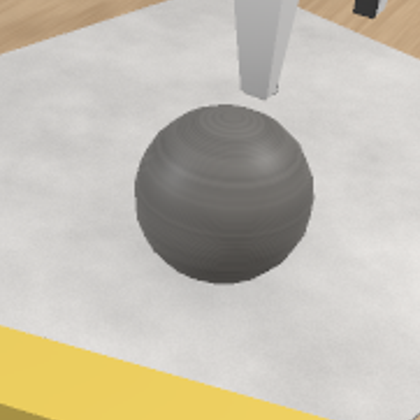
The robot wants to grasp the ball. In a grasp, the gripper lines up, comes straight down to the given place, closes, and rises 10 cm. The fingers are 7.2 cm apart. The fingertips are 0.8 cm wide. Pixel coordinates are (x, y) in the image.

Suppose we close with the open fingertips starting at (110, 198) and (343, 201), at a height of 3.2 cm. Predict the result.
It's held firmly, and lifts cleanly.
